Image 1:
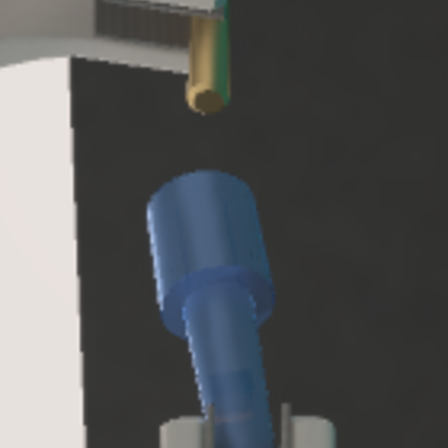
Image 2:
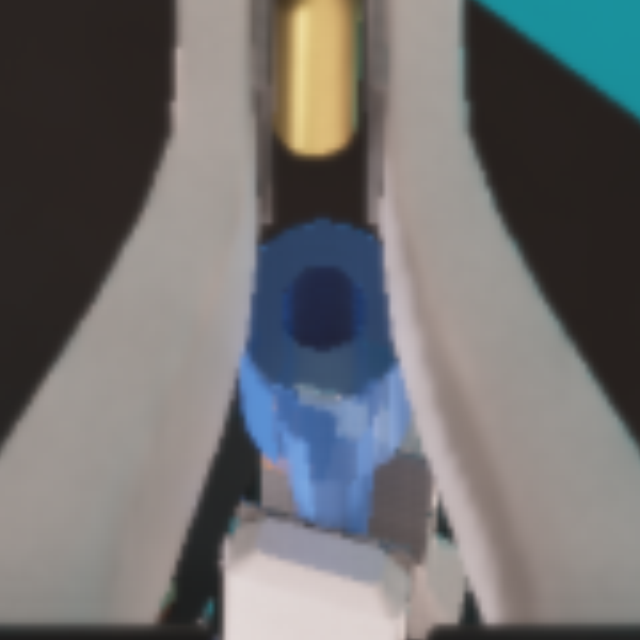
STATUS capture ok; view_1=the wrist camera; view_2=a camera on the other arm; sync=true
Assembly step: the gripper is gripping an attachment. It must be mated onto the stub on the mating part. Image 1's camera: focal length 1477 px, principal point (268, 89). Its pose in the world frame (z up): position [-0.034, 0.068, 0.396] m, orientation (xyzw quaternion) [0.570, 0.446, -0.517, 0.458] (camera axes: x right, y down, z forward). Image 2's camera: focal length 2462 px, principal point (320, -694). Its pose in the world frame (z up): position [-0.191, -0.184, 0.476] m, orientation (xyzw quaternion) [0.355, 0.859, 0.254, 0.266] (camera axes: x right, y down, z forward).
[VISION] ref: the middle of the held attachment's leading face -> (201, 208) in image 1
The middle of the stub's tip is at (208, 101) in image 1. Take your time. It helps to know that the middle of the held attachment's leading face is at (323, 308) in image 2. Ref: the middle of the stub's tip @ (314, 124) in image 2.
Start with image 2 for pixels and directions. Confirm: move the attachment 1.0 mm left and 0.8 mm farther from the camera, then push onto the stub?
Not yet. Tilt the attachment's rear end 2.0 degrees left and 7.9 degrees closer to the camera, pivoting on its leading end. Then make that move, and push it straight on.
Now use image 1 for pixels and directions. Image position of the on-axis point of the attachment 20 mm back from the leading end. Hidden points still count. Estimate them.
(224, 342)
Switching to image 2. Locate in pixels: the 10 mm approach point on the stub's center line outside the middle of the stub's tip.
(311, 214)
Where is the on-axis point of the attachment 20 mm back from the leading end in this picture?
(329, 421)
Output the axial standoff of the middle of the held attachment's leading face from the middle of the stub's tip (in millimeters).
20.0
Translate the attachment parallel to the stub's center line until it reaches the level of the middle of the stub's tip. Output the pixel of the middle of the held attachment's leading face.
(329, 135)
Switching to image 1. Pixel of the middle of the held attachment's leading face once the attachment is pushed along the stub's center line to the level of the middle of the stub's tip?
(204, 94)
